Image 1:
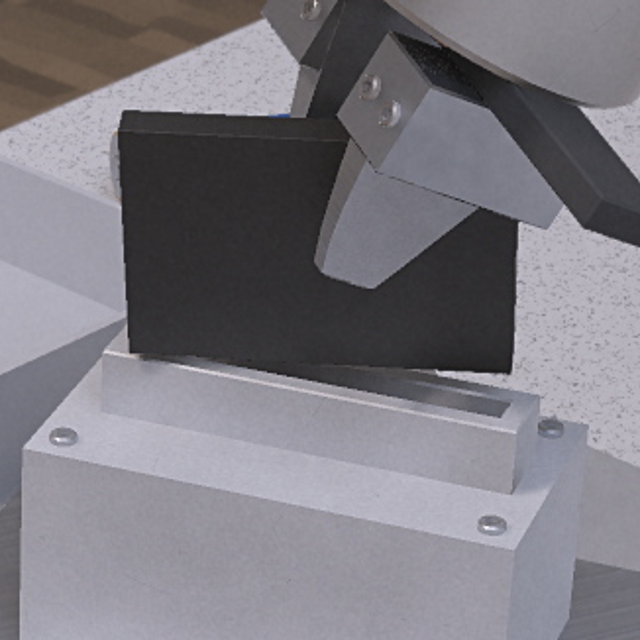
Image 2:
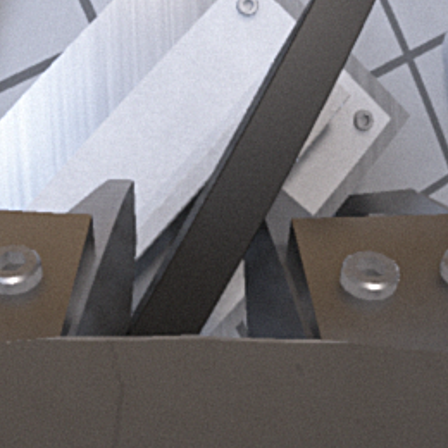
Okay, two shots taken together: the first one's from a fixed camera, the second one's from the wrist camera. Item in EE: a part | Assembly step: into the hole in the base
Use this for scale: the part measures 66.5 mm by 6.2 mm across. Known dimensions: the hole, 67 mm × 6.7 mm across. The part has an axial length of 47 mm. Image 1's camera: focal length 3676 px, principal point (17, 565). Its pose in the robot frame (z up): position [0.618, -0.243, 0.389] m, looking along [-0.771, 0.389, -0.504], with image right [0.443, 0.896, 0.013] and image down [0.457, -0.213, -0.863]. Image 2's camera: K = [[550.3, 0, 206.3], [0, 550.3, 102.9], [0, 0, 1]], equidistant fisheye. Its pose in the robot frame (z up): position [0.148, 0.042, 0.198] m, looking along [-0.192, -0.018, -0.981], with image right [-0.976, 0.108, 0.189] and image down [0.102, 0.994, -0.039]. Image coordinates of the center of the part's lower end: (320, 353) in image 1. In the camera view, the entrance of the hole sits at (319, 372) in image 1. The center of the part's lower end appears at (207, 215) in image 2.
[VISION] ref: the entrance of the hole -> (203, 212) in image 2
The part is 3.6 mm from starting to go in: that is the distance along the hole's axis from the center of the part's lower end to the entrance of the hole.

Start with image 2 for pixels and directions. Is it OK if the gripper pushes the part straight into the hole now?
Not yet. Tilt the part's rear end 8.9° to the right and 7.8° toward the bottom of the picture, pivoting on its leading end. Roll it 12.4° clockwise, as seen from its rear end. Then push it straight in.

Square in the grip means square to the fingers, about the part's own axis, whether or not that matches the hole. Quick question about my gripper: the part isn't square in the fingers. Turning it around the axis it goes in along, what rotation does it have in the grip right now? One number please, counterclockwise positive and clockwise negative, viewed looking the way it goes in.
-28.1°

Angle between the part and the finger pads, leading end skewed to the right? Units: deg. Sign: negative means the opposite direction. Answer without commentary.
0.0

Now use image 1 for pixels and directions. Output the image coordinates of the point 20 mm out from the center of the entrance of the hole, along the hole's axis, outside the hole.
(326, 268)

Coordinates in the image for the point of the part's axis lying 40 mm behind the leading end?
(318, 164)

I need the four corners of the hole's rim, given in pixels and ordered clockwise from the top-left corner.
(146, 329), (510, 400), (499, 416), (133, 344)

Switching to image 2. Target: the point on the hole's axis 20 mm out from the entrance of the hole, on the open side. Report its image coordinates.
(227, 232)

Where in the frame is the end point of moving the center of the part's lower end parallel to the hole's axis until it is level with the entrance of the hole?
(204, 212)

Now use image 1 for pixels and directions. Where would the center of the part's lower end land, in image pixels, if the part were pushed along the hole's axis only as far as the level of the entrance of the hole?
(319, 371)
